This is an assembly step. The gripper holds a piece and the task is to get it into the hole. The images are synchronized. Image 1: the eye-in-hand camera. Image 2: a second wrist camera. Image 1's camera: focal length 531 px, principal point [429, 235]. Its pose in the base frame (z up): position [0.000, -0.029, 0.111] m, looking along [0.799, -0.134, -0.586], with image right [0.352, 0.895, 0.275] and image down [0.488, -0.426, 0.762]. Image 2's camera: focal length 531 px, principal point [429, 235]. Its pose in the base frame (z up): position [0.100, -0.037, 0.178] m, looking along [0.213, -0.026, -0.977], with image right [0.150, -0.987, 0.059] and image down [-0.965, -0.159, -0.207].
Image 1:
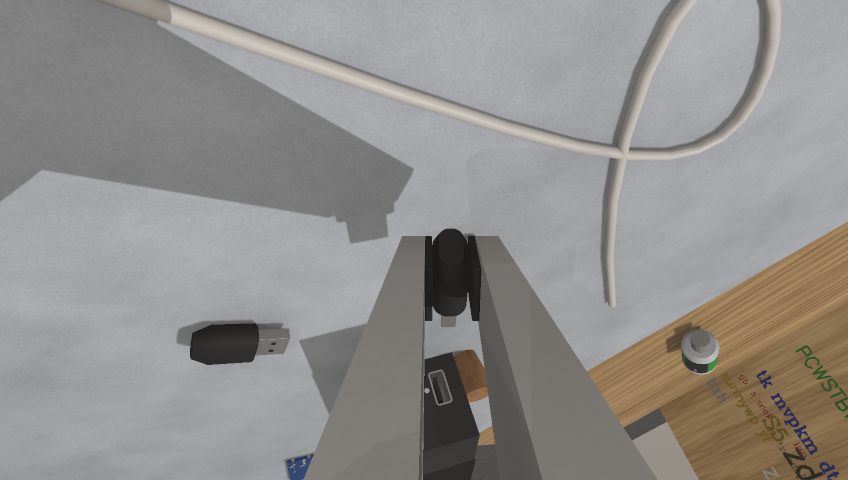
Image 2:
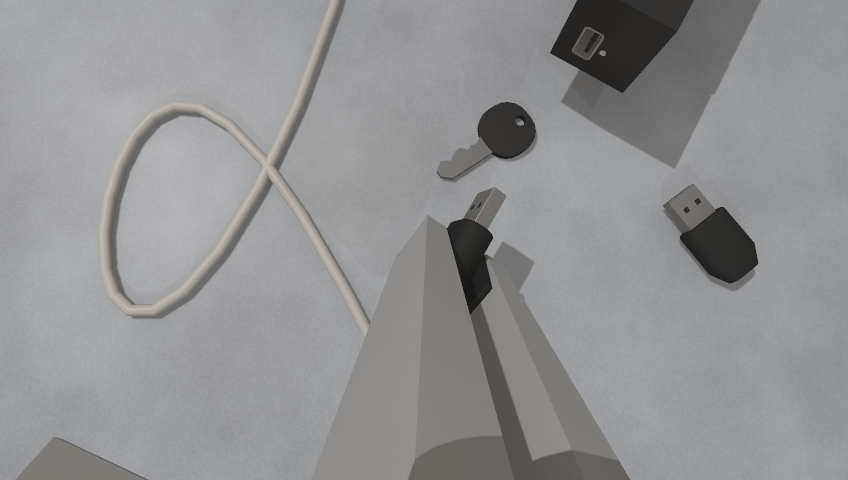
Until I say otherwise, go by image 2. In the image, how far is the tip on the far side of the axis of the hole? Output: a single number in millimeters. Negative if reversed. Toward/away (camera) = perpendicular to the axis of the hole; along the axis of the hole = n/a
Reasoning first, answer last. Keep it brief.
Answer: Image 2: tip at [492, 194], hole at [587, 44]
Image 1: tip at [447, 310], hole at [440, 387]
Let g be the gap along the axis, d the offset away from image 2's camera, and s the offset to the right in image 2
s ≈ -2.3 mm
In image 2 it looks 46.3 mm out along the axis: 0.8 g + 0.6 d = 46.3
In image 1 it looks 23.4 mm out along the axis: 0.37 g + 0.87 d - 0.32 s = 23.4
Solving: g = 56.3 mm, d = 2.1 mm
=> 2.1
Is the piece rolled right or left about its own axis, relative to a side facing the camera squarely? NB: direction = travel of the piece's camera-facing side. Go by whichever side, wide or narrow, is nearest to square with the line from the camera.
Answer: right
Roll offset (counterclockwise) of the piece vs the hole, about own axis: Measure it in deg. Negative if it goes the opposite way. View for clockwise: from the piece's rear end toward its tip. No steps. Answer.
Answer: -16
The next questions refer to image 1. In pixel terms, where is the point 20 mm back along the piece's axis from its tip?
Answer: [449, 275]
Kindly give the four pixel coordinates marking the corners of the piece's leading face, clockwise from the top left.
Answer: [440, 293], [454, 293], [455, 327], [440, 327]
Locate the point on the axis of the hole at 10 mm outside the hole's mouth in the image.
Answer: [440, 377]
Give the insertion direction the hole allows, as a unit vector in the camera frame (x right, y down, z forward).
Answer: [0.00, 0.61, 0.79]
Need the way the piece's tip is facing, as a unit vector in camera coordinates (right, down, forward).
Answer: [0.00, 0.61, 0.79]
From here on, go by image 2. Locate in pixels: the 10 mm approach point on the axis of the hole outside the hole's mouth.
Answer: [572, 69]
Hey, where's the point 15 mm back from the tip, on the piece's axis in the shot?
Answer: [466, 237]
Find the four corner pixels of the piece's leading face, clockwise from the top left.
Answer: [477, 192], [494, 186], [507, 195], [489, 200]
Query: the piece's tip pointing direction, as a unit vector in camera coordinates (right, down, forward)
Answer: [0.50, -0.84, 0.21]
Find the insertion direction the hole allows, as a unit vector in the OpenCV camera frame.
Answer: [0.50, -0.84, 0.21]
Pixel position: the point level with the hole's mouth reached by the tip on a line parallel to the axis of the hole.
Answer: [578, 44]
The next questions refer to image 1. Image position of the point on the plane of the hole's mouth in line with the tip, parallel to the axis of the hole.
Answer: [444, 380]
